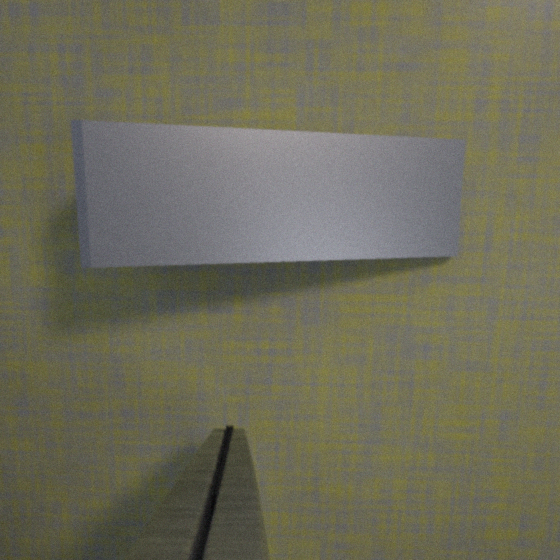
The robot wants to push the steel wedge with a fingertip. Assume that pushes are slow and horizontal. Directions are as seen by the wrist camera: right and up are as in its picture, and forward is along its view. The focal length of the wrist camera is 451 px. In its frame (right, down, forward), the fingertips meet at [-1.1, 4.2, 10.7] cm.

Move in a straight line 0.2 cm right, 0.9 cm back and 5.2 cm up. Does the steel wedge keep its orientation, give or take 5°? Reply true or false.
true

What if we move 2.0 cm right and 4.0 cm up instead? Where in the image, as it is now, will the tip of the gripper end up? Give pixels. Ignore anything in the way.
[315, 286]

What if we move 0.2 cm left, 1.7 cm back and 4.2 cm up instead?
[212, 280]

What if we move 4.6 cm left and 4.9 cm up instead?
[38, 249]

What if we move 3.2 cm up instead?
[231, 323]
